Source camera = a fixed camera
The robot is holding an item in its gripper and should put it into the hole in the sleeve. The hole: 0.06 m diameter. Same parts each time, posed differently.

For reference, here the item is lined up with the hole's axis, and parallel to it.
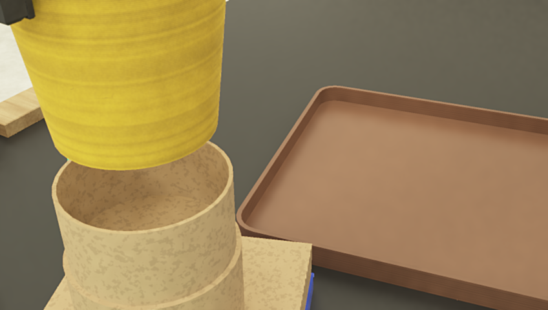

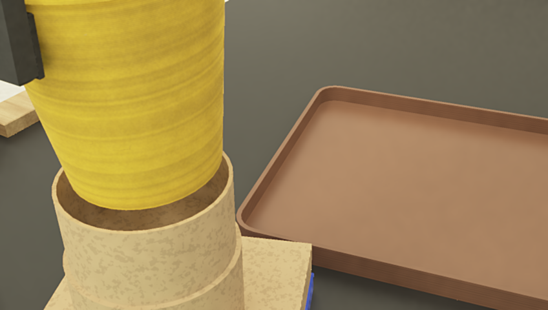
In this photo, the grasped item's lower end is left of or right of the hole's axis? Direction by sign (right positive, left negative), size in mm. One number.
+2
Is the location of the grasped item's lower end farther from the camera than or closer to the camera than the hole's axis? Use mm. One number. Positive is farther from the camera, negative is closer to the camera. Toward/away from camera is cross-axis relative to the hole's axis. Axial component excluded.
+4
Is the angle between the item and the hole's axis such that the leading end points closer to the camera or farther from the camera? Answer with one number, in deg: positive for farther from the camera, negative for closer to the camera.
+2.8
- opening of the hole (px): (144, 176)
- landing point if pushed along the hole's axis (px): (147, 168)

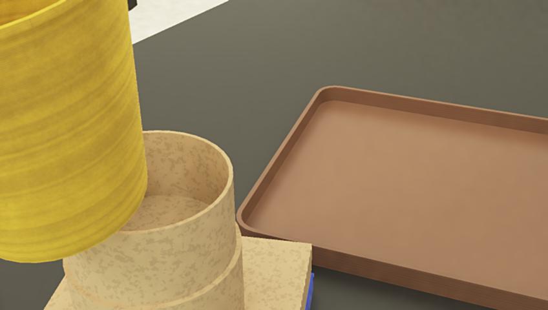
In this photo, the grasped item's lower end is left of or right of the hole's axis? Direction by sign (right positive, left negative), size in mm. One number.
-27
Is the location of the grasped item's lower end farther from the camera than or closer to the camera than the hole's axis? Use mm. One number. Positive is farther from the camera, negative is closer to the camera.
-20
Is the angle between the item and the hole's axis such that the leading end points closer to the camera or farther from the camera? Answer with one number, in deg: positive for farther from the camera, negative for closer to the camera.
+8.7
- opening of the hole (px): (144, 176)
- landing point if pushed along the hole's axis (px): (67, 226)

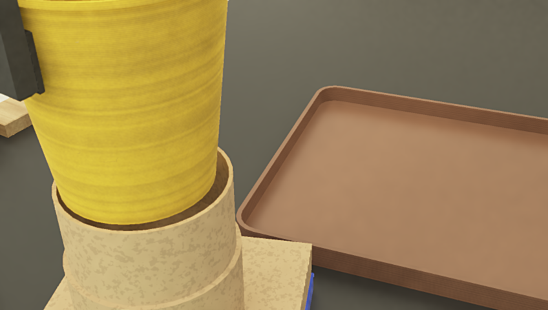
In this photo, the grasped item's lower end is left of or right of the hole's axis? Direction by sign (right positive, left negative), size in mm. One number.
-2
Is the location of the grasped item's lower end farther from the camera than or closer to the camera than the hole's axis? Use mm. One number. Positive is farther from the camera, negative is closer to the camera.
+1
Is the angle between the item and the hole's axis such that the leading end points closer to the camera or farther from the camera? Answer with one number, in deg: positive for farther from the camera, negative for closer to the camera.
0.0
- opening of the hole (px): (144, 176)
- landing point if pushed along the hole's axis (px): (138, 175)

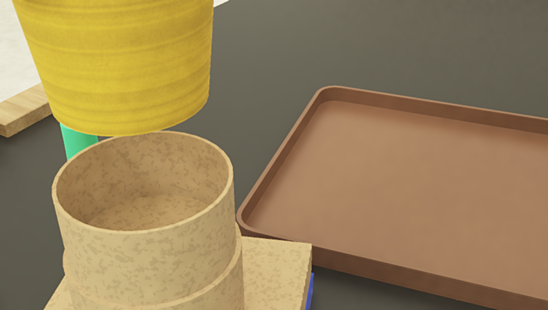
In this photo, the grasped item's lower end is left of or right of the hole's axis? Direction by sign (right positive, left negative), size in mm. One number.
0
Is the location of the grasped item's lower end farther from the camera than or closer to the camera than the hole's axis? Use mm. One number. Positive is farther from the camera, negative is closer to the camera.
+15
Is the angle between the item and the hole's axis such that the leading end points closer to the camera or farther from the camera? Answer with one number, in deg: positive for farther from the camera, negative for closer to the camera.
0.0
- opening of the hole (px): (144, 176)
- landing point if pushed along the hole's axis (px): (139, 153)

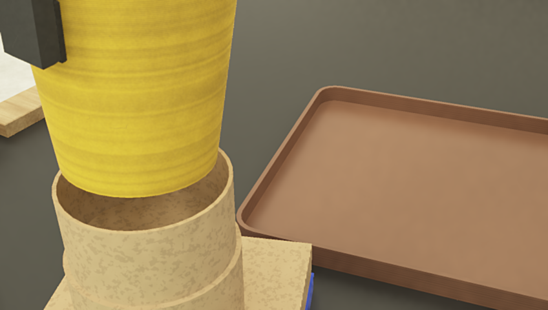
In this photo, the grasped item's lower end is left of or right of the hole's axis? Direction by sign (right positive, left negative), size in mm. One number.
0
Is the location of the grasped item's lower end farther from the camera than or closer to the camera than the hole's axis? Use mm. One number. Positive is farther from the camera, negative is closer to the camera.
+3
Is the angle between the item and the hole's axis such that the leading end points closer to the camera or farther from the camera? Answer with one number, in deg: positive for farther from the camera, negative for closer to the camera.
-3.1
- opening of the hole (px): (144, 176)
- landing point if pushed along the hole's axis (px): (142, 171)

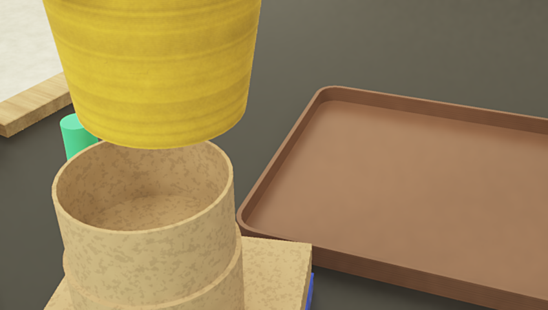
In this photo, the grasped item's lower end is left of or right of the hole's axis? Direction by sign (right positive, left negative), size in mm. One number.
+9
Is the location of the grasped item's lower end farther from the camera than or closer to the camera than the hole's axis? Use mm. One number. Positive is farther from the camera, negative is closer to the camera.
-4
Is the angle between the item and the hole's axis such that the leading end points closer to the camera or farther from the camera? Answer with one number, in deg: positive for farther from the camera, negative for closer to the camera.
+2.0
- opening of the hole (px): (144, 176)
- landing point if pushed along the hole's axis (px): (171, 179)
